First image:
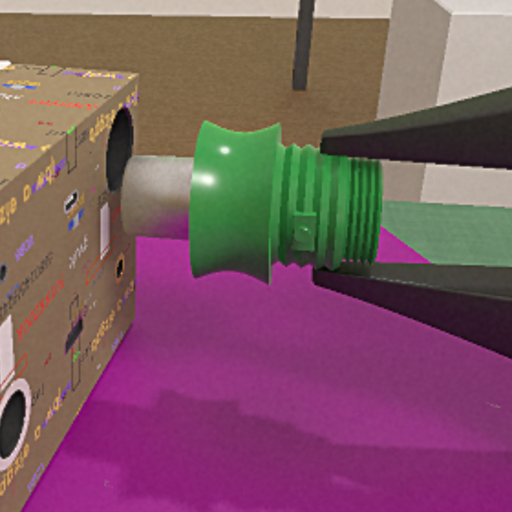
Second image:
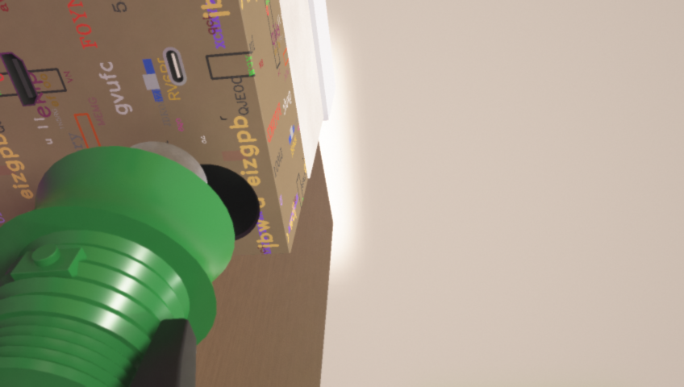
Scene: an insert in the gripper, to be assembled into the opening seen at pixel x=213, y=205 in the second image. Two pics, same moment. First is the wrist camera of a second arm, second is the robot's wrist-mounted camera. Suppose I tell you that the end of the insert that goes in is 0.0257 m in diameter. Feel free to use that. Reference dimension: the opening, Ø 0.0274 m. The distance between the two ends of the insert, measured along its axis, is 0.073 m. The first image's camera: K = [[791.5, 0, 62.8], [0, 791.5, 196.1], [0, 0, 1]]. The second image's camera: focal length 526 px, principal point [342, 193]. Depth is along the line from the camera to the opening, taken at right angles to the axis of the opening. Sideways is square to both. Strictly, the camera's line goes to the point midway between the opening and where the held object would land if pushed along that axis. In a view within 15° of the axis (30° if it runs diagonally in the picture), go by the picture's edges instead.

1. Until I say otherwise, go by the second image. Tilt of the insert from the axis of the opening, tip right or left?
left

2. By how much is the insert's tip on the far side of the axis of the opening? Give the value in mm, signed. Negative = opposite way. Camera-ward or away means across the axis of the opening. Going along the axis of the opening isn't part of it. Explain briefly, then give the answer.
The second image: tip at [163, 178], opening at [213, 205]
The first image: tip at [130, 195], opening at [120, 150]
Let g be the gap along the axis, d the offset away from the second image's camera, and s the offset to the right in the second image
s ≈ -16.5 mm
In the second image it looks -1.0 mm out along the axis: 0.61 g + 0.79 d + 0.06 s = -1.0
In the first image it looks 4.8 mm out along the axis: 0.96 g + 0.28 d + 0.09 s = 4.8
Solving: g = 8.5 mm, d = -6.5 mm
=> -6.5

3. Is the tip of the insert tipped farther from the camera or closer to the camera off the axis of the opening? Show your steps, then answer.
If it were straight, the insert would be seen about 38° from end-on
It's seen about 39° from end-on
Its tail end leans 39 - 38 = 1° farther from the camera, so its tip points closer to the camera
=> closer
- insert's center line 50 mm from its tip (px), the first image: [294, 205]
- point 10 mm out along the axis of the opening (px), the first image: [149, 153]
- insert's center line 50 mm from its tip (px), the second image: [93, 314]
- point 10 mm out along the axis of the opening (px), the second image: [204, 223]
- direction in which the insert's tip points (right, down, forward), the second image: [0.02, -0.59, 0.81]
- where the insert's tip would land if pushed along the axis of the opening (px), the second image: [173, 163]
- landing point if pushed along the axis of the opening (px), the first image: [105, 191]

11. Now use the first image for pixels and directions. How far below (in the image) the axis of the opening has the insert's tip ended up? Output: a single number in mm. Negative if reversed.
+14.0

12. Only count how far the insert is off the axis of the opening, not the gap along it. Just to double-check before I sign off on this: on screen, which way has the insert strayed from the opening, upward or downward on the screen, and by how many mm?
Downward, 14.0 mm
